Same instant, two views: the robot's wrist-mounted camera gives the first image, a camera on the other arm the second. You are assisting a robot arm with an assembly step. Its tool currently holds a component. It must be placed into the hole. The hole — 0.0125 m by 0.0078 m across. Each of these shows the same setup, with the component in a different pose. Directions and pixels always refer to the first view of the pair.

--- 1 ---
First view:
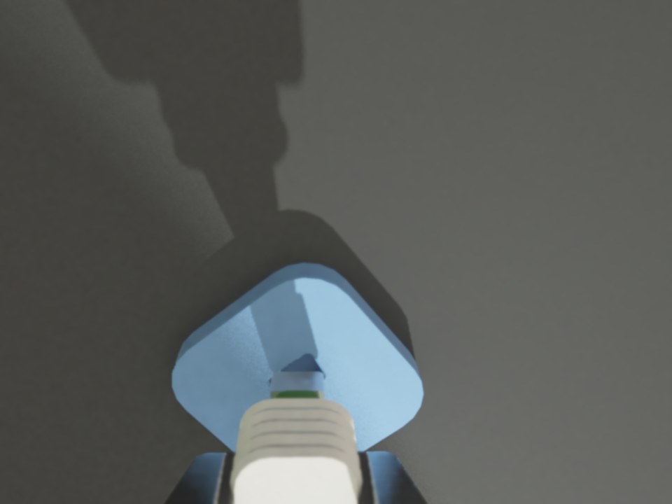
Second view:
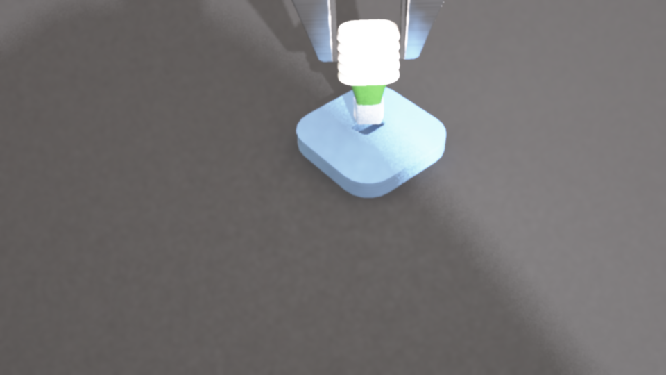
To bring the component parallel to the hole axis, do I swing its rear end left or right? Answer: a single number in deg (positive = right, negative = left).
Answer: -0.1
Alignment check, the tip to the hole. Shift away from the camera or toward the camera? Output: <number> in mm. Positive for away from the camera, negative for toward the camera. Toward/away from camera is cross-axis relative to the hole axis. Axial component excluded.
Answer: 0
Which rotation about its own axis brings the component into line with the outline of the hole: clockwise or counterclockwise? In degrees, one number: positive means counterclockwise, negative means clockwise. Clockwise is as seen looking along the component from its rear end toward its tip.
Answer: 39.8
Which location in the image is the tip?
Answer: x=297, y=384

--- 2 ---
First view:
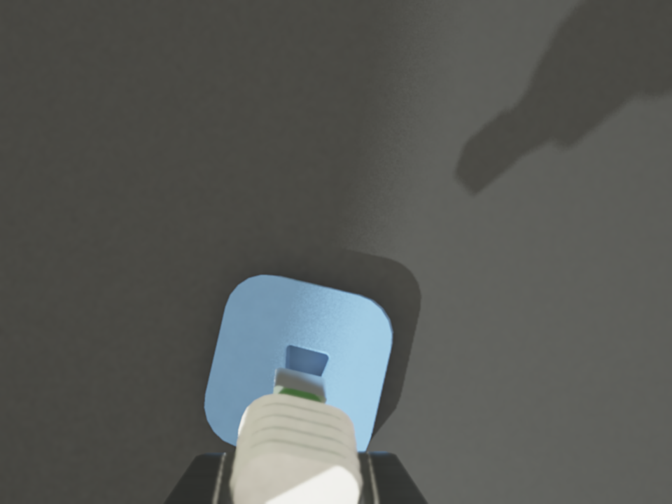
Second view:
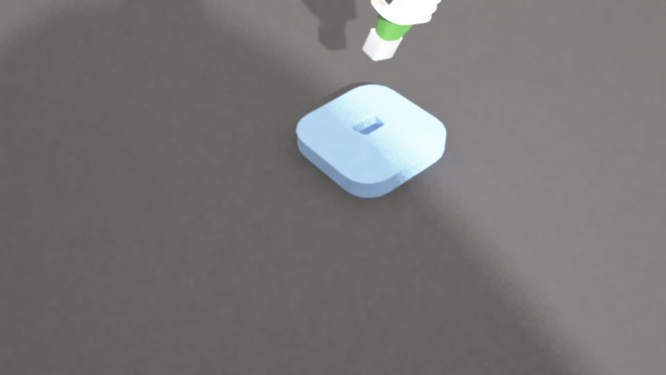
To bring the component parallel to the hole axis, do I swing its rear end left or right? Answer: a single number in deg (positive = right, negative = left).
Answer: -11.0
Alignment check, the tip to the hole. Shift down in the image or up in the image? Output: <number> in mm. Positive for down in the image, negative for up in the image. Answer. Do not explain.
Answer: -1
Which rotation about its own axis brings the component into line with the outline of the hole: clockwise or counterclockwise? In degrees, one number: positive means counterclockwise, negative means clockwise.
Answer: 4.5
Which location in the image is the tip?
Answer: x=297, y=384

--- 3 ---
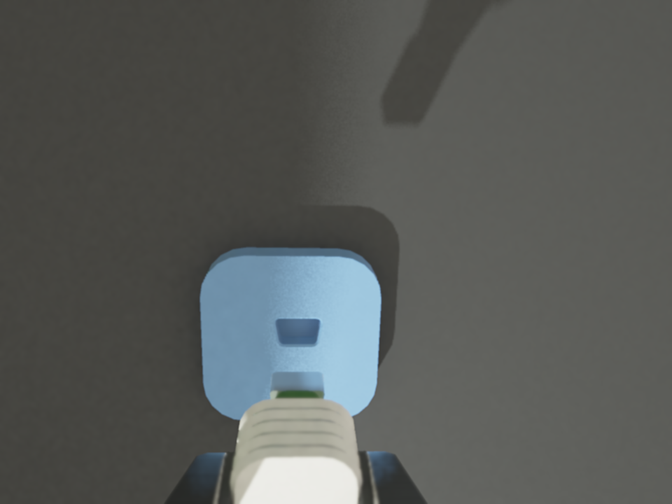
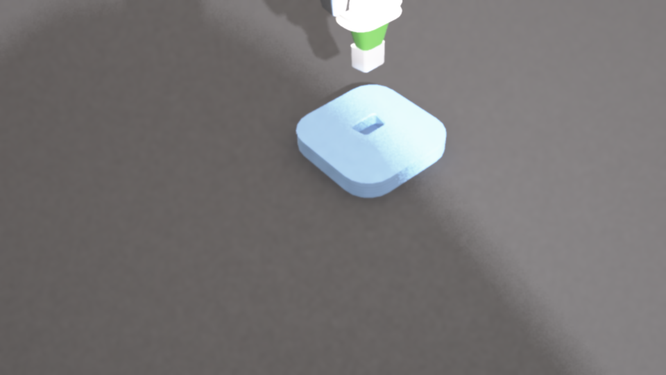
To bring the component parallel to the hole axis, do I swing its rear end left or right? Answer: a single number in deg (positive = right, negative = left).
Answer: 0.0
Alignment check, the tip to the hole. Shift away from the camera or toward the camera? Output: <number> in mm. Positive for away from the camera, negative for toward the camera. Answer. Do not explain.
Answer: 0
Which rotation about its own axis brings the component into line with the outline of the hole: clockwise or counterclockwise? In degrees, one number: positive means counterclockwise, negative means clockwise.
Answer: 0.0
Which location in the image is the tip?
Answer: x=297, y=384

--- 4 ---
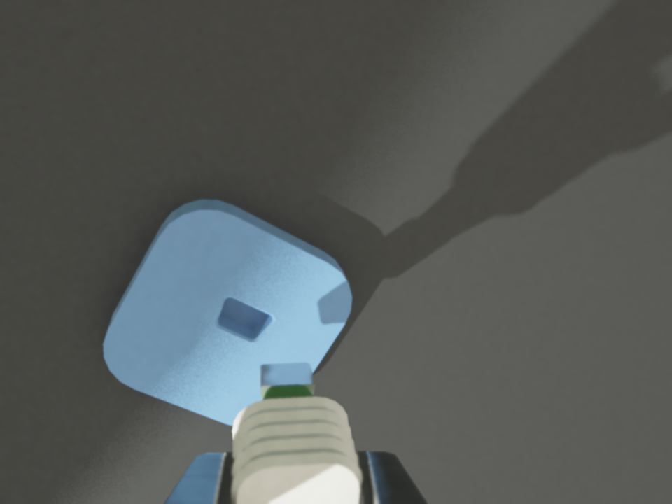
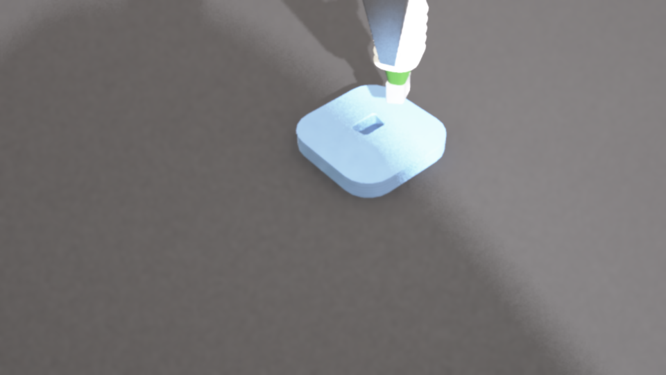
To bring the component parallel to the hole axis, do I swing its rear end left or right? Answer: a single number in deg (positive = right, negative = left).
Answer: 2.3
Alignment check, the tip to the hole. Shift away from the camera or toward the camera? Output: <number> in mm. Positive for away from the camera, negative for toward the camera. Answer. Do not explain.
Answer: -10
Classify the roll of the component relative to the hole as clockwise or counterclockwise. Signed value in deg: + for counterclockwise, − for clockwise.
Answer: 29.7
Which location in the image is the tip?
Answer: x=284, y=375
